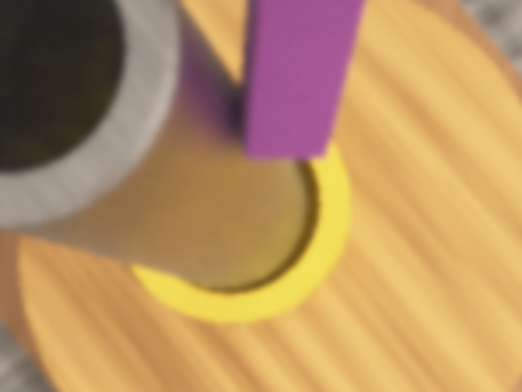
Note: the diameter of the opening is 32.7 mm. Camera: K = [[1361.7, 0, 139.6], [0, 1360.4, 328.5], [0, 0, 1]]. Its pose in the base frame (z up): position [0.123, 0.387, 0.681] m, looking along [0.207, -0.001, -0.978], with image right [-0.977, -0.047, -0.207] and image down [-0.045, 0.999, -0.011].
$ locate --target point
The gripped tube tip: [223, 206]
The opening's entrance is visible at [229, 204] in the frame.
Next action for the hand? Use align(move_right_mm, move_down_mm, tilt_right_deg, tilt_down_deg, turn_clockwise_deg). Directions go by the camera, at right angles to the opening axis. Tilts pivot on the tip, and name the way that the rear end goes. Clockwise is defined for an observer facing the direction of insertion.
align(0.2, -0.9, 0, 0, 0)
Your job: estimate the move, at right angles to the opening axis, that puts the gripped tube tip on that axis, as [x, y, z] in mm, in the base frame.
[-0.2, -0.9, 0.0]
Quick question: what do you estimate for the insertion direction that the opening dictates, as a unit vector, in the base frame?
[0.00, 0.00, -1.00]
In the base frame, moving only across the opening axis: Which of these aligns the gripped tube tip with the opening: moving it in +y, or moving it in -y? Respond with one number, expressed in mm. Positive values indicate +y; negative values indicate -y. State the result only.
-0.9
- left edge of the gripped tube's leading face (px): [143, 207]
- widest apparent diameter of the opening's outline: 183 px
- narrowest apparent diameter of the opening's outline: 178 px
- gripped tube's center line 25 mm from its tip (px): [200, 189]
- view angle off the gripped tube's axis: 10.1°
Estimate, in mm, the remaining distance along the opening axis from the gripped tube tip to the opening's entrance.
Hard to tell when looking along the axis: probably 0 to 11 mm. A look from the side would settle it.
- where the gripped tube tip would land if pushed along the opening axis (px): [228, 209]
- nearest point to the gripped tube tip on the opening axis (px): [224, 200]
